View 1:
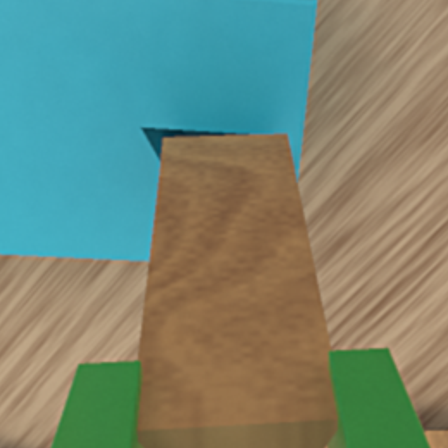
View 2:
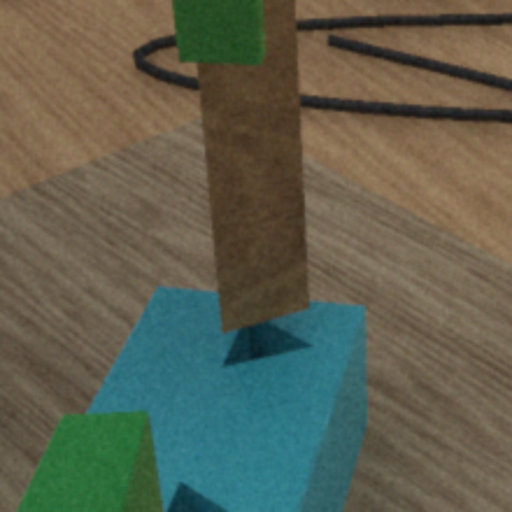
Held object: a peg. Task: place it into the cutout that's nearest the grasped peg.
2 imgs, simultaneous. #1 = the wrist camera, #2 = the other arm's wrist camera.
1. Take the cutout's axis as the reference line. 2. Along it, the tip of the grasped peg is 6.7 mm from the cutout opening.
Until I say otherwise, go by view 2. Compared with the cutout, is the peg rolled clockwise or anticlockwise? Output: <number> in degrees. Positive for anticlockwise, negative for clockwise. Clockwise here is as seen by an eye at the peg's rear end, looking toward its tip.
+6
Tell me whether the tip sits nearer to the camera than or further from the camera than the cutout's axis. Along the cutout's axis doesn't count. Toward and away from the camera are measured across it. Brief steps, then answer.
View 2: tip at (256, 306), cutout at (261, 341)
View 1: tip at (227, 168), cutout at (200, 163)
Let g be the gap along the axis, d the offset away from view 2's camera, and s the offset to the right in view 2
s ≈ -0.5 mm
In view 2 it looks 8.6 mm out along the axis: 0.79 g + 0.61 d = 8.6
In view 1 it looks 5.1 mm across the axis (right is positive): 0.96 d + 0.26 s = 5.1
Solving: g = 6.7 mm, d = 5.4 mm
=> further
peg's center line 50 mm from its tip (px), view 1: (233, 306)
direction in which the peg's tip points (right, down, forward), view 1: [-0.08, -0.46, 0.88]
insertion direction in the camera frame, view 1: [-0.08, -0.46, 0.88]
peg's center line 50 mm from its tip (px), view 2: (243, 130)
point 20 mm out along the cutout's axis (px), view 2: (256, 275)
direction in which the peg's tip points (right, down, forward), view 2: [-0.04, 0.84, 0.55]
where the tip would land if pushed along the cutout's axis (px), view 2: (258, 328)
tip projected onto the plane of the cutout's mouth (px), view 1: (226, 155)
